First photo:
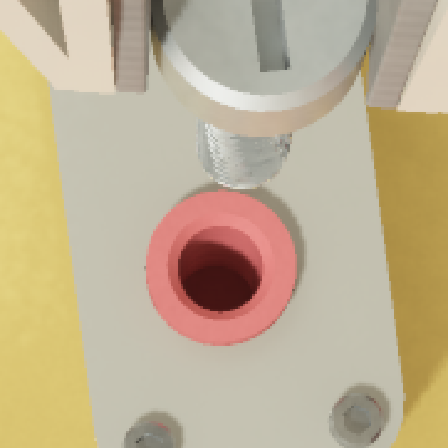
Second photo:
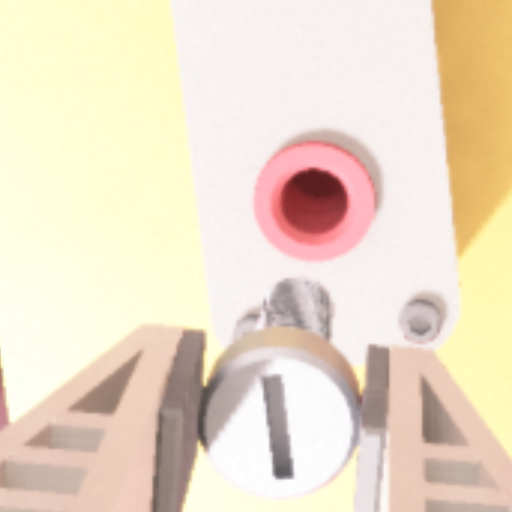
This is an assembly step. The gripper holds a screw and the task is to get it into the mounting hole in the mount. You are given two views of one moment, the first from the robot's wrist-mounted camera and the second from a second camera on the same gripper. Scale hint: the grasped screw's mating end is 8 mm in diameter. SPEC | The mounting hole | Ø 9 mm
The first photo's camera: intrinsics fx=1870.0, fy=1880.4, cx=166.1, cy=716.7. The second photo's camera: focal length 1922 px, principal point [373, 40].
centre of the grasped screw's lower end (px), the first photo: [242, 143]
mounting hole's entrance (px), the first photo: [221, 266]
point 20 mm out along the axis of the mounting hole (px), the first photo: [228, 212]
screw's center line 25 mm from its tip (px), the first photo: [259, 30]
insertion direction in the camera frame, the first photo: [-0.01, 0.01, 1.00]
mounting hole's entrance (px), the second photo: [313, 203]
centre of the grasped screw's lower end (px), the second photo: [298, 309]
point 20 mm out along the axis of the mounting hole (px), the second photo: [305, 252]
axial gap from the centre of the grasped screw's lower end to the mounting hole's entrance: 39.9 mm
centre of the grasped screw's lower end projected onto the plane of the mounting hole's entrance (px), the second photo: [316, 202]
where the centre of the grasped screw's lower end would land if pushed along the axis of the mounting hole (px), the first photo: [224, 264]
